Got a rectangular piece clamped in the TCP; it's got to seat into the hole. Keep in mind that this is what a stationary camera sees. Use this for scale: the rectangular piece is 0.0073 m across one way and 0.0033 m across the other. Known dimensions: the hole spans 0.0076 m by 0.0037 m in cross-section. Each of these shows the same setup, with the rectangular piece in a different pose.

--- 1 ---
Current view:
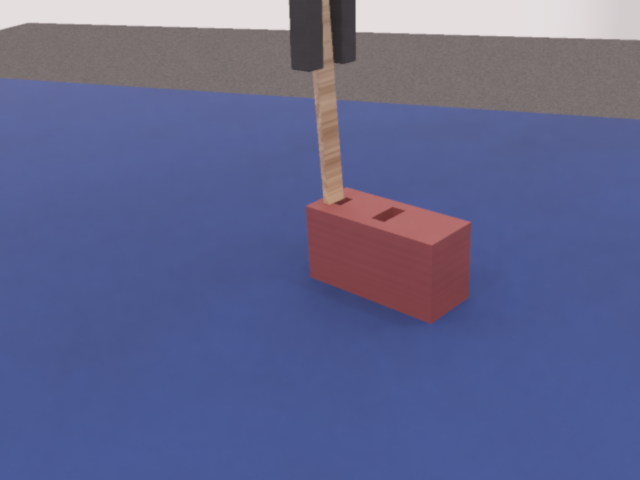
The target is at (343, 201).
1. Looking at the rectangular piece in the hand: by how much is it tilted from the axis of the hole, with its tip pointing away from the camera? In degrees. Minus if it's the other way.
3

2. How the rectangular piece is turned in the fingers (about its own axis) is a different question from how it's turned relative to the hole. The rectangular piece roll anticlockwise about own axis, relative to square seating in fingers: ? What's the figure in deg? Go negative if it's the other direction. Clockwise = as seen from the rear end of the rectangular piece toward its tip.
-10

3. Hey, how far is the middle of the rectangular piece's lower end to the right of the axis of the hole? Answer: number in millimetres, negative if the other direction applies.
-3.6

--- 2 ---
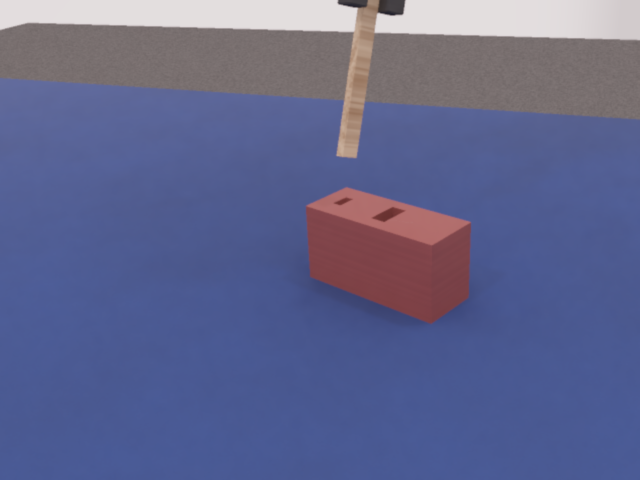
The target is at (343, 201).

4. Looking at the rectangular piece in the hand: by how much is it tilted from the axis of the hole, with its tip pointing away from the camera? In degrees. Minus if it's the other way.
-15

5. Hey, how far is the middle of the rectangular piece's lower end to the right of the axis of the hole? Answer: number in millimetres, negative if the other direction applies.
1.9

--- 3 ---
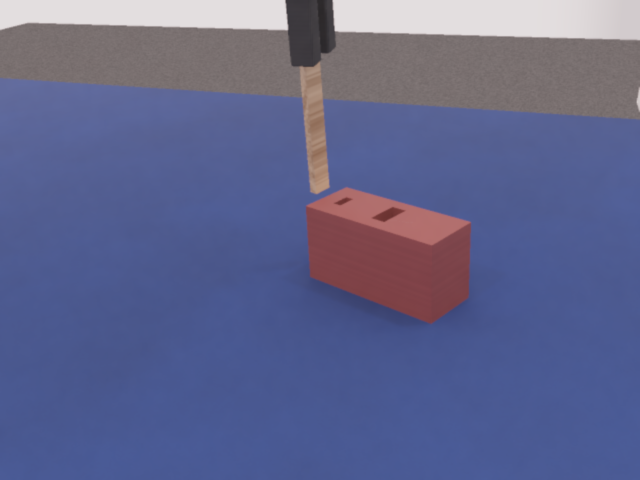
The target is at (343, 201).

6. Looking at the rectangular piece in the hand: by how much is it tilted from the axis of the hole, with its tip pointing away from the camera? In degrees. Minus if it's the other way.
5

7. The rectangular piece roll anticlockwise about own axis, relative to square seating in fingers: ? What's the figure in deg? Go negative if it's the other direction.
-24

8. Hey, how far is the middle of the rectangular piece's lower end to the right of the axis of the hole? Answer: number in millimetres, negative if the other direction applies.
-8.8

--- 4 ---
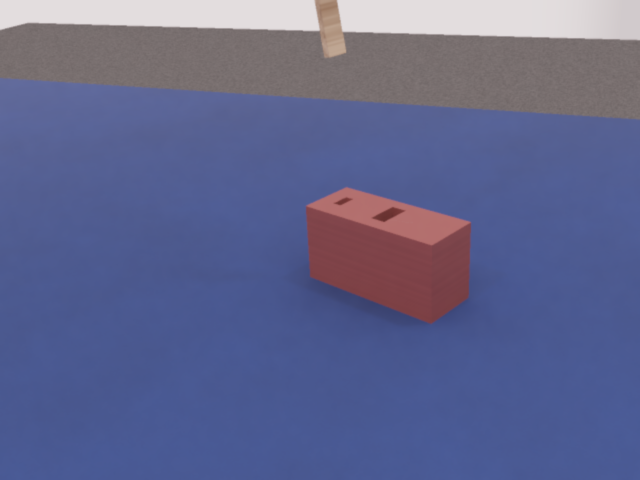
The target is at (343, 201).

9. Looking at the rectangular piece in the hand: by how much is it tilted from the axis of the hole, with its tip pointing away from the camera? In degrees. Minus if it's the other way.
-4

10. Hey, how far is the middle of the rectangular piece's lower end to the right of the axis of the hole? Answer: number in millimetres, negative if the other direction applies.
-0.6

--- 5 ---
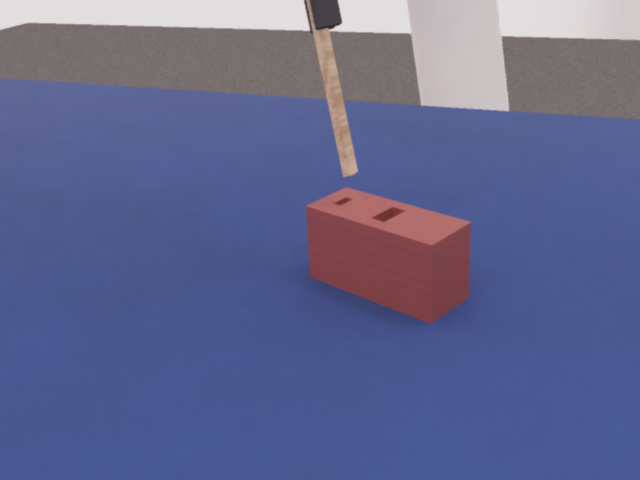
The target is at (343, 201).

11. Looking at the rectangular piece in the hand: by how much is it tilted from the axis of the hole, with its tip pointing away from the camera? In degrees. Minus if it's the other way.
-13

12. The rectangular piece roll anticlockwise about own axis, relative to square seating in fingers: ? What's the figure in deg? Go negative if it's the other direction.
-30

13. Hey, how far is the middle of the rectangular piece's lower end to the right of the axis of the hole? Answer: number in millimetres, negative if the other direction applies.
3.3

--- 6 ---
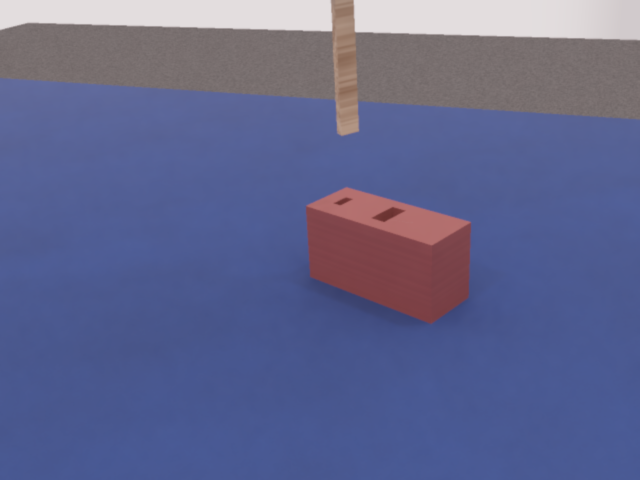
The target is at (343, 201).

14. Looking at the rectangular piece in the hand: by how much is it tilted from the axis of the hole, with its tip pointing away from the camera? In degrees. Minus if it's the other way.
5

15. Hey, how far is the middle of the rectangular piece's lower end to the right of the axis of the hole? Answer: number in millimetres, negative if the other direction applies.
2.9

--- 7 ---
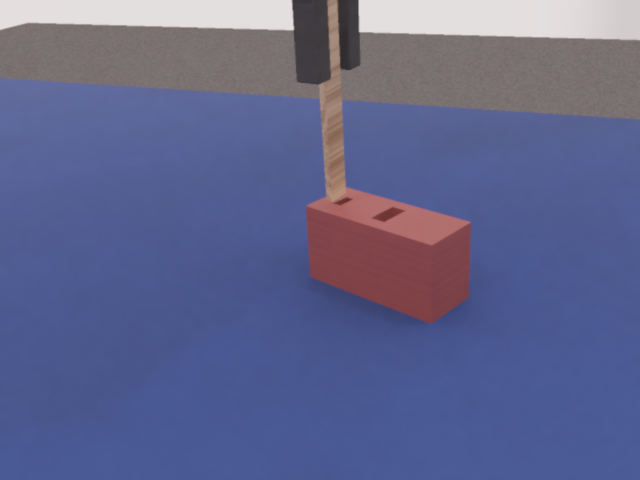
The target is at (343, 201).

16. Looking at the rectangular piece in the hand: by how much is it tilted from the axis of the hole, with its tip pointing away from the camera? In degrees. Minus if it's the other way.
16

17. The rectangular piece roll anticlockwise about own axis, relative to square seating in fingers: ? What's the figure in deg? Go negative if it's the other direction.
-14

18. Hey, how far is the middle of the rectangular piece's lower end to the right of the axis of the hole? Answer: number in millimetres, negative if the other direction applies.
-2.6

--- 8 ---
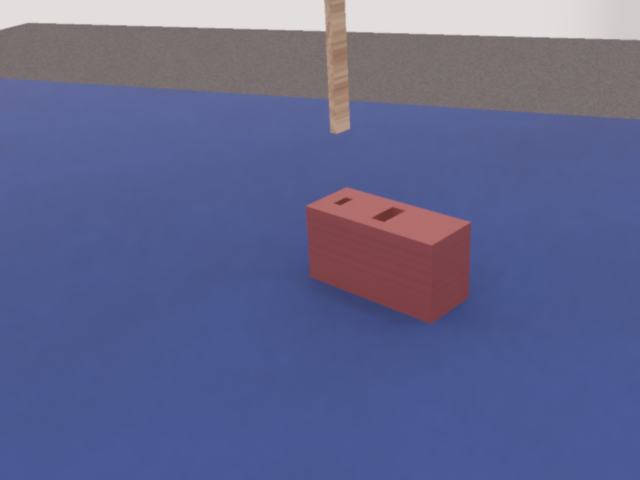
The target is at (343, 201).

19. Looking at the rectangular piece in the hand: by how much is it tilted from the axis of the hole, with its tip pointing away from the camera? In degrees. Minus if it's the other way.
0

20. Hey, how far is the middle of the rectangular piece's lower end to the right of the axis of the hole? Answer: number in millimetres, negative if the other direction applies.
0.0
